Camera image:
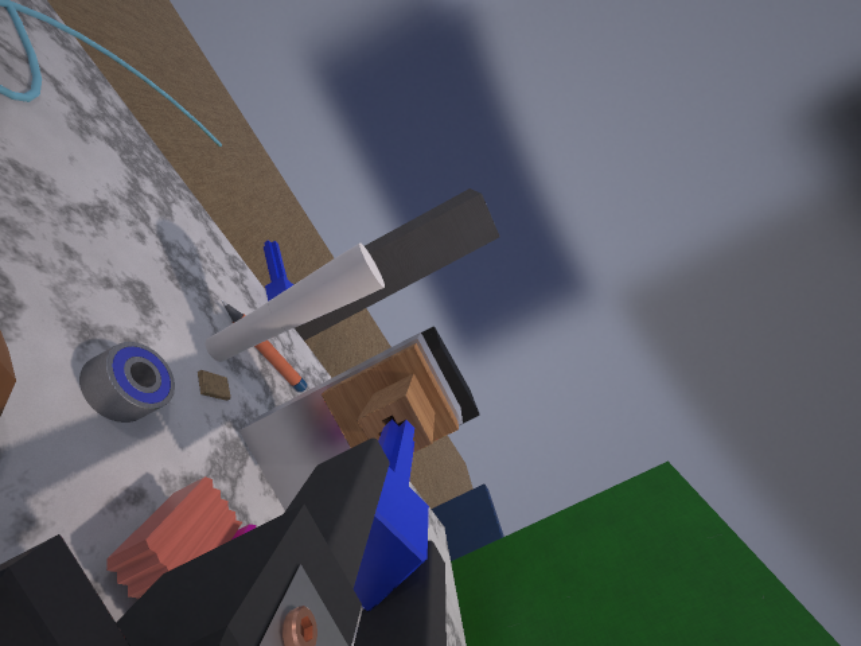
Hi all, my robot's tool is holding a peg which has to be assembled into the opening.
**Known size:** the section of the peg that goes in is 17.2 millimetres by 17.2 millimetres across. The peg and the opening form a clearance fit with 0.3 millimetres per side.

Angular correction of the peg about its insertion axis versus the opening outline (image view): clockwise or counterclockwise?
clockwise
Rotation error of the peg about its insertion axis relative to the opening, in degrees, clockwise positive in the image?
-17.0
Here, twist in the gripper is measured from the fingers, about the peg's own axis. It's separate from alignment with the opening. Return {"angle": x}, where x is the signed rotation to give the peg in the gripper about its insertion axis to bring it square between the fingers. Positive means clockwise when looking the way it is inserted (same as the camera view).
{"angle": 17.0}
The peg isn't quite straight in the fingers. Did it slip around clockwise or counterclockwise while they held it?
It slipped around counterclockwise, 17.0 degrees.
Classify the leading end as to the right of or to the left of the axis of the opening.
Right
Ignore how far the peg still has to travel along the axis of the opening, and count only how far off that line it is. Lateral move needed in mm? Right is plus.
-3 mm
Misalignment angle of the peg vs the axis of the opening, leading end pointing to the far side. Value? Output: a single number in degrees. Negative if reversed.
1.0
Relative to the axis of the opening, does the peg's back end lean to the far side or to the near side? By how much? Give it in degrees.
Near side, 1.0°
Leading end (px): (399,434)
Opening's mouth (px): (394,432)
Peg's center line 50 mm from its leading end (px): (387,480)
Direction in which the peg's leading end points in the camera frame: [0.01, -0.09, 1.00]
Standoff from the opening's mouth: 3 mm
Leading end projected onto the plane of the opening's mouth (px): (399,432)
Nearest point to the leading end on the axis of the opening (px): (393,434)
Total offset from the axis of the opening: 3 mm
